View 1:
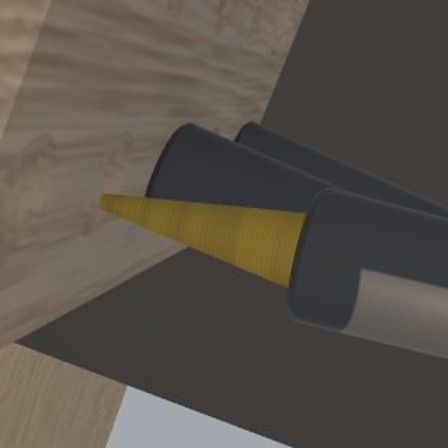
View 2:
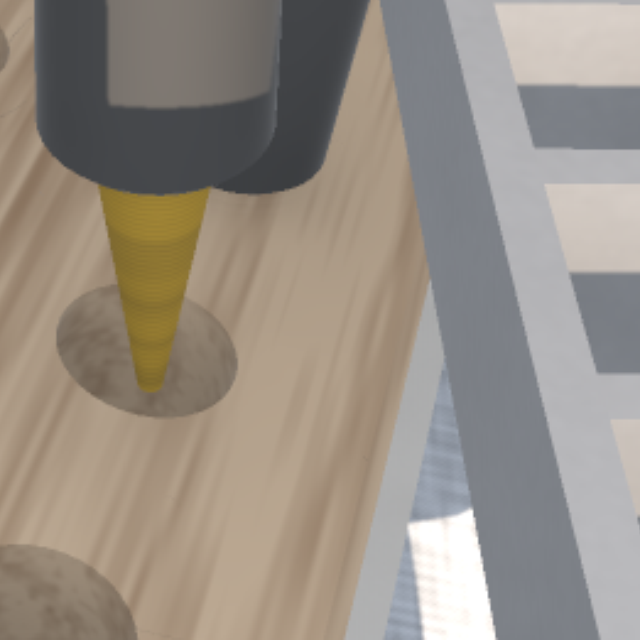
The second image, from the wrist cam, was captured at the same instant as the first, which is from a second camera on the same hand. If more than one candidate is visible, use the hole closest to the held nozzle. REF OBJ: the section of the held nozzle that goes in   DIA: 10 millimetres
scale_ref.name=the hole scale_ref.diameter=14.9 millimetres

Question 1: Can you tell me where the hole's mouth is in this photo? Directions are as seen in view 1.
(107, 183)
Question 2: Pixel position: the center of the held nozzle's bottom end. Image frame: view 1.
(102, 201)
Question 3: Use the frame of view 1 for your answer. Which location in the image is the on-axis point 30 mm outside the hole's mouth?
(331, 277)
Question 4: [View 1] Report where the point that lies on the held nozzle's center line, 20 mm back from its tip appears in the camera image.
(265, 242)
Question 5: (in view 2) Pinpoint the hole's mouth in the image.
(147, 348)
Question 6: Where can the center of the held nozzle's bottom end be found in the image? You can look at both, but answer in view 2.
(150, 383)
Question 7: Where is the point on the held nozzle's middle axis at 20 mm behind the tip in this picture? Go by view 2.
(154, 179)
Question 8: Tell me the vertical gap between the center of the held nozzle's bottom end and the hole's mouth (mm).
1.4
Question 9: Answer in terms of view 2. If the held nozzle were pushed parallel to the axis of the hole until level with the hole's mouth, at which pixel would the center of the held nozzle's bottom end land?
(146, 395)
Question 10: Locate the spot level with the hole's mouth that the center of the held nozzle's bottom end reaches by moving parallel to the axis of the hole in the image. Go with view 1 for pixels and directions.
(91, 196)
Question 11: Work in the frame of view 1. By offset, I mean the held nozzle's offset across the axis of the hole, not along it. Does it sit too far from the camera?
No.
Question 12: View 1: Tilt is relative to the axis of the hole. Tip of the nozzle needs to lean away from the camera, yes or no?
No
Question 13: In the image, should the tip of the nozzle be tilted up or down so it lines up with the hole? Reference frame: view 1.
up
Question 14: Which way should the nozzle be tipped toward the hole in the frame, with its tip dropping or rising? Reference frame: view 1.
rising
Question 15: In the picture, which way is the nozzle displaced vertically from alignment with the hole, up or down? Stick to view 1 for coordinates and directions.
Down
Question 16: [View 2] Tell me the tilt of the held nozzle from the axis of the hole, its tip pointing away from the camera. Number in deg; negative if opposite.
+3
